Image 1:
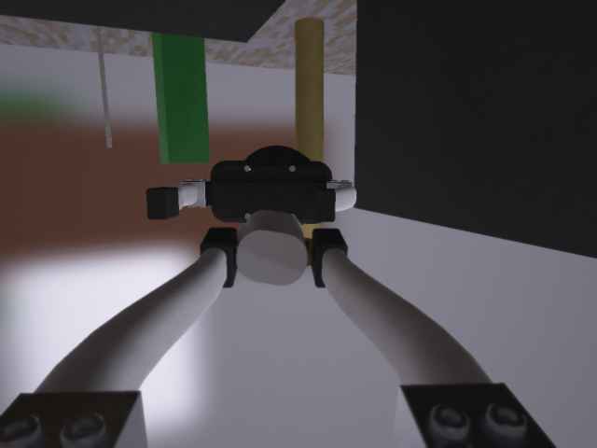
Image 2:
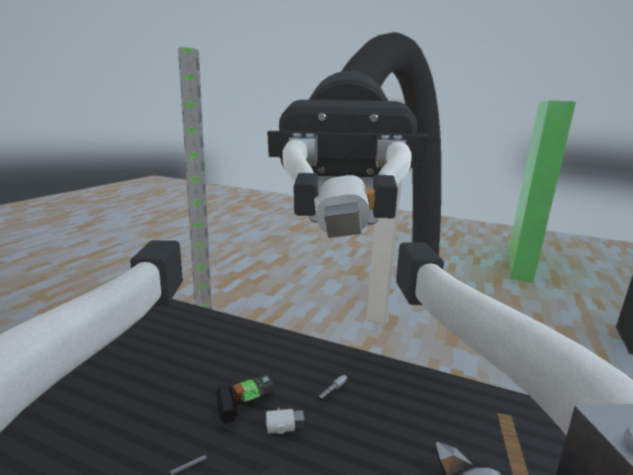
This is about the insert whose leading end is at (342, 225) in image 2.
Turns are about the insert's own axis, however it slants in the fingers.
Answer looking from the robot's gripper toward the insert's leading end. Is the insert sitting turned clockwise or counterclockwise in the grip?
Clockwise

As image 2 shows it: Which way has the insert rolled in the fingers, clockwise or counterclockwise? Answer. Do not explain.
Counterclockwise
